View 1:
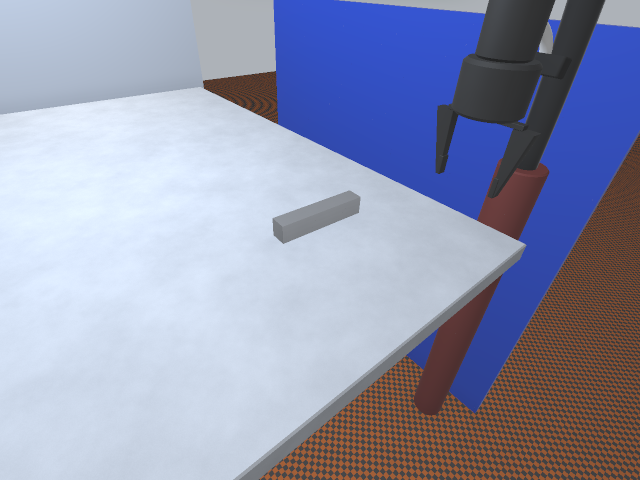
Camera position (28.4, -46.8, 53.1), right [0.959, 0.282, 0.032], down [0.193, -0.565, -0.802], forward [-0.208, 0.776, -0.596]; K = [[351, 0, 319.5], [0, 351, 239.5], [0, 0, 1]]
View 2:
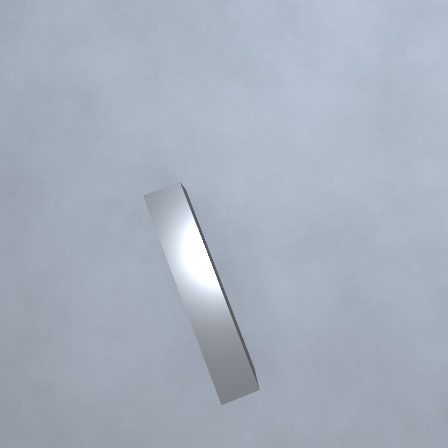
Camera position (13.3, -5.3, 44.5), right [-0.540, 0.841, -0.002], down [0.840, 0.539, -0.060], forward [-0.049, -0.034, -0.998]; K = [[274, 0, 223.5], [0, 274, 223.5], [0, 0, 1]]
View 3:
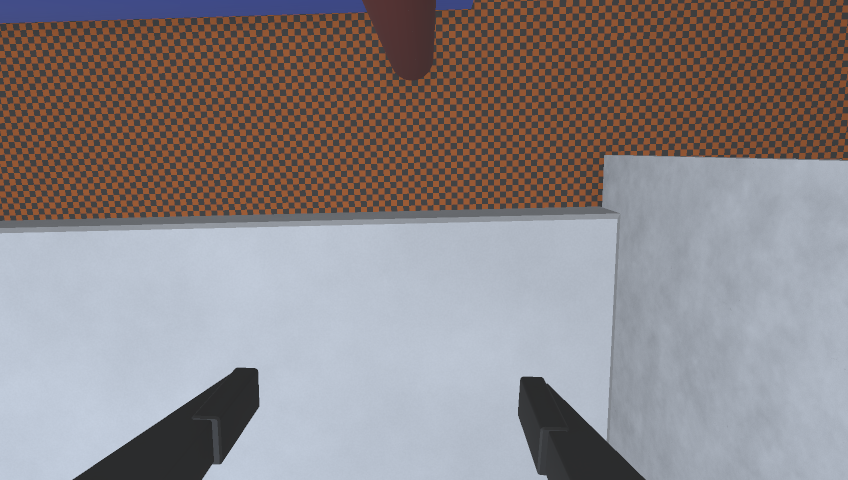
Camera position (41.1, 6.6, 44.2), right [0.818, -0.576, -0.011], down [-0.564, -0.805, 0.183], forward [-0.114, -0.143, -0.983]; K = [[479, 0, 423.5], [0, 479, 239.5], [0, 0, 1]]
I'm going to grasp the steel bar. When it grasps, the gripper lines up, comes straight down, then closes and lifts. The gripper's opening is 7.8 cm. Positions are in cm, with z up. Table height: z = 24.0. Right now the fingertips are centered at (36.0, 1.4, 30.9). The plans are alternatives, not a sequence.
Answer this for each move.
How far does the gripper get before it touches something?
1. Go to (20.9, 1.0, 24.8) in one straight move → All the way
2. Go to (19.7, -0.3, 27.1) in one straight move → All the way
